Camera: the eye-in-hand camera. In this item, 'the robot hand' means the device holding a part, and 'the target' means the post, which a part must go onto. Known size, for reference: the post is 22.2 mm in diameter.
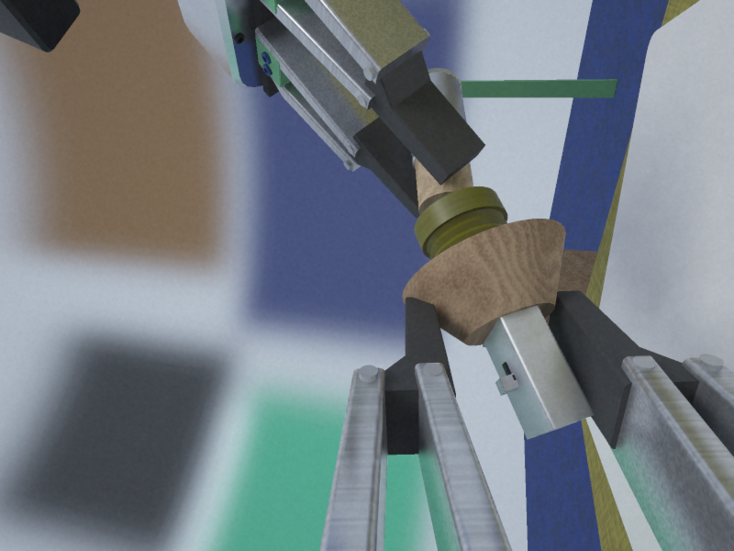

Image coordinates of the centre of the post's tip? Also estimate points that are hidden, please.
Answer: (447, 208)
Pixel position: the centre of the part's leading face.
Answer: (455, 215)
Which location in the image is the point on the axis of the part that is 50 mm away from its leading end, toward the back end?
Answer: (517, 342)
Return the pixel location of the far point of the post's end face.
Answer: (449, 223)
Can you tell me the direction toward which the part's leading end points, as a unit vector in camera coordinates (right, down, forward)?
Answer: [-0.30, -0.85, 0.43]
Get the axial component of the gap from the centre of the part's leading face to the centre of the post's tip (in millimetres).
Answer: 9.9 mm
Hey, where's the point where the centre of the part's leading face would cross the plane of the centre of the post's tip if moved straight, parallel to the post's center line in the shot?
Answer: (452, 192)
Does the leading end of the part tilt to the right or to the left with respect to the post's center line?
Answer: Left
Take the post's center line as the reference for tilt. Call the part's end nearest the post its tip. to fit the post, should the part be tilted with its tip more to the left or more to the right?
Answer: right
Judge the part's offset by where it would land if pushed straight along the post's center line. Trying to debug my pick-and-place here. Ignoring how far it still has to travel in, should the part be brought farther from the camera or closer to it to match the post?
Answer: Farther
